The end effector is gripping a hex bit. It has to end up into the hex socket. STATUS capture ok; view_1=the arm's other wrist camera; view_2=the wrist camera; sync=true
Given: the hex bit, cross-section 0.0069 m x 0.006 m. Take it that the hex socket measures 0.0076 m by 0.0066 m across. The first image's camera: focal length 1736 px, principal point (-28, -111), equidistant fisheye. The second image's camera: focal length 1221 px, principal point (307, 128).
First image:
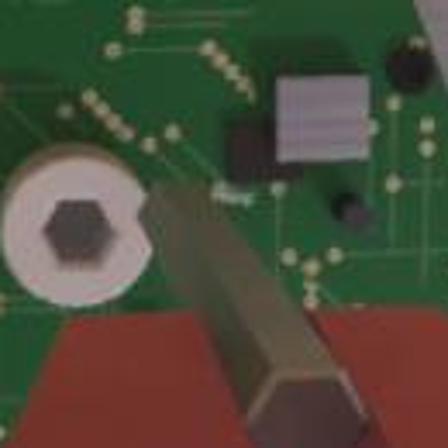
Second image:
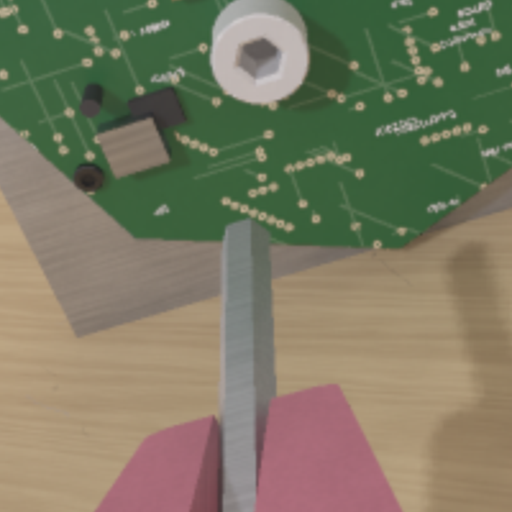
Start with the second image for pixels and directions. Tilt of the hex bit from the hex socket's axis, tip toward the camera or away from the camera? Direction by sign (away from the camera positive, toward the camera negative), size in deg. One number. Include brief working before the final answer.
If it were straight, the hex bit would be seen about 32° from end-on
It's seen about 32° from end-on
Its back end leans 32 - 32 = 0°
Answer: 0
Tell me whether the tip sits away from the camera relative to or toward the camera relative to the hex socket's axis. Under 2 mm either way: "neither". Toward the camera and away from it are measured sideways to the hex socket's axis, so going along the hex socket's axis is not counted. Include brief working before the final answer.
The second image: tip at (245, 237), hex socket at (260, 60)
The first image: tip at (177, 213), hex socket at (77, 232)
Let g be the gap along the axis, d the offset away from the second image's camera, and s the offset to the right in the second image
s ≈ -2.9 mm
In the second image it looks 24.5 mm out along the axis: 0.41 g + 0.91 d + 0.02 s = 24.5
In the first image it looks 0.9 mm out along the axis: 0.21 g - 0.81 d - 0.54 s = 0.9
Solving: g = 36.9 mm, d = 10.4 mm
Answer: Away
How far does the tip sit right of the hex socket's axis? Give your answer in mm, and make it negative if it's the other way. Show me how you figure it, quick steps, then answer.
Tip at (245, 237), hex socket at (260, 60)
Gap along the axis ≈ 37.0 mm
Pushed straight in, it lands at (244, 118)
Its miss has a component of 17.8 px left
Scale that way ≈ 6.07 px/mm
Offset = 17.8 / 6.07 = 2.9 mm
Answer: -2.9
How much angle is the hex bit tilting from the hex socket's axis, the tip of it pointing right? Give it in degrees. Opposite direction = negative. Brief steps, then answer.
Tip at (245, 237)
50 mm back along its center line: (248, 496)
If it were straight, that would be at (248, 496)
The difference has a component of 0.0 px left
At about 9.68 px/mm, that's 0.0 / 9.68 = 0.0 mm
Its back end leans asin(0.0 / 50) = 0° that way
Answer: 0
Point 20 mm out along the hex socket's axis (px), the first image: (90, 275)
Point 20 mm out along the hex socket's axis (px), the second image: (262, 115)
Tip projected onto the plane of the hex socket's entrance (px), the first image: (135, 145)
